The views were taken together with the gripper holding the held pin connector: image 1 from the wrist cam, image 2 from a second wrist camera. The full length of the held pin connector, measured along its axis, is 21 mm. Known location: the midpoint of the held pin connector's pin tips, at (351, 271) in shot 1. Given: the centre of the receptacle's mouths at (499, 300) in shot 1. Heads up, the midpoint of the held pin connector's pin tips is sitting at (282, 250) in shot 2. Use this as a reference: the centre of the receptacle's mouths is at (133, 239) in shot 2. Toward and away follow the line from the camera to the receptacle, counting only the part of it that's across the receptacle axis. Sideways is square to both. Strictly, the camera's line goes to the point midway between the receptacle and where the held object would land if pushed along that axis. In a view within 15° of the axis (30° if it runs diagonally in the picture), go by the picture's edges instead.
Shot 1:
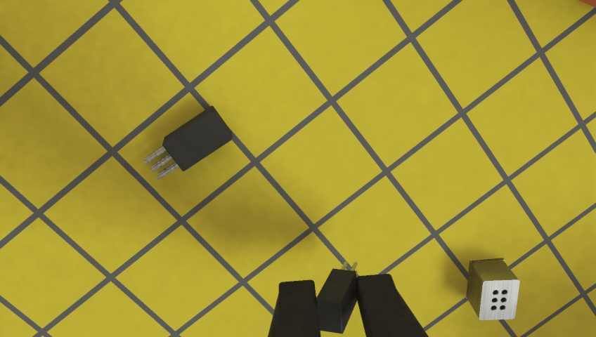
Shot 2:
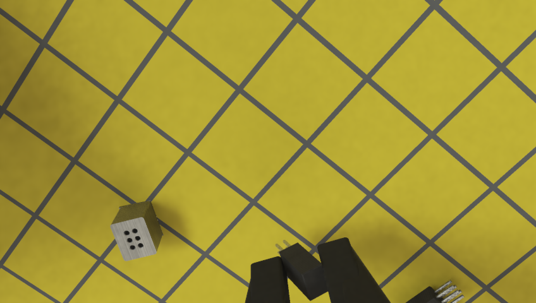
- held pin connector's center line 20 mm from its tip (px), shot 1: (330, 313)
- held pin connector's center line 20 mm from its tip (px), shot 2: (314, 280)
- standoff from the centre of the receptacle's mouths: 3.8 mm
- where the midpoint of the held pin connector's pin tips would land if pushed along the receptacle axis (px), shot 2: (282, 243)
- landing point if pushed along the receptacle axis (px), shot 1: (349, 264)
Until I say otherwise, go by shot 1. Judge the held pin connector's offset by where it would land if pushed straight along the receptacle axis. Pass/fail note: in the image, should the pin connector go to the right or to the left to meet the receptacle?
To the right
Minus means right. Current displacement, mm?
32.9 mm
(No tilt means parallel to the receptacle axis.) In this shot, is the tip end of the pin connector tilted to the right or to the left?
It's tilted to the right.
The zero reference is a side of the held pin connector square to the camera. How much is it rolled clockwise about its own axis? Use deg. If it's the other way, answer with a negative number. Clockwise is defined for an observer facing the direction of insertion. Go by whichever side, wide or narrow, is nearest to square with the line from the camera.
-24.4
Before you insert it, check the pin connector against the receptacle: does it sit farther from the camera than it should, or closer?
Closer
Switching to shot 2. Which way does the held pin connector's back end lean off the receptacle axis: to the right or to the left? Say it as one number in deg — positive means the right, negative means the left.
19.0
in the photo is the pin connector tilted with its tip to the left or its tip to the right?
left
